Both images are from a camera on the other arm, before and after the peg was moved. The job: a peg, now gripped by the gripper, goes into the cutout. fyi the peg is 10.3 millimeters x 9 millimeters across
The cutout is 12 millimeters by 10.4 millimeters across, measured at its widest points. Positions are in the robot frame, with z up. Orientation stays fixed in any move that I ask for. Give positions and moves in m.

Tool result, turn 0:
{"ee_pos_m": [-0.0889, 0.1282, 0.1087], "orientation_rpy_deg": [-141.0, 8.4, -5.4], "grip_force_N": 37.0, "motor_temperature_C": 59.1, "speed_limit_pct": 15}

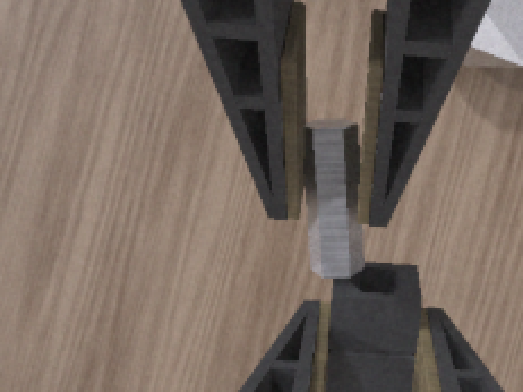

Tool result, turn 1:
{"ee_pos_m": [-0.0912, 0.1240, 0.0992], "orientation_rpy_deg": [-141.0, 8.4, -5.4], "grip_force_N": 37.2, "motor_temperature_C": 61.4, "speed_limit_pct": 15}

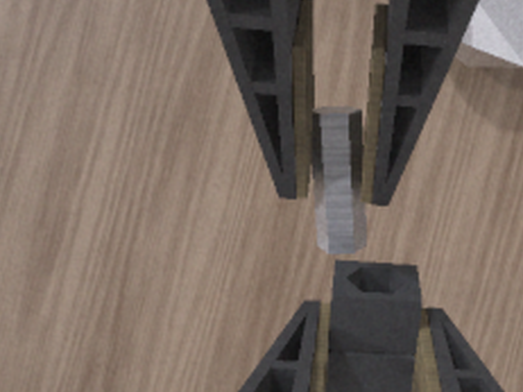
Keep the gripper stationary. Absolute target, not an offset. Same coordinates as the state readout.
[-0.0912, 0.1240, 0.0992]
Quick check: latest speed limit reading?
15%
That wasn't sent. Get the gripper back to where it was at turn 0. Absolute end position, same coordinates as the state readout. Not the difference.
[-0.0889, 0.1282, 0.1087]
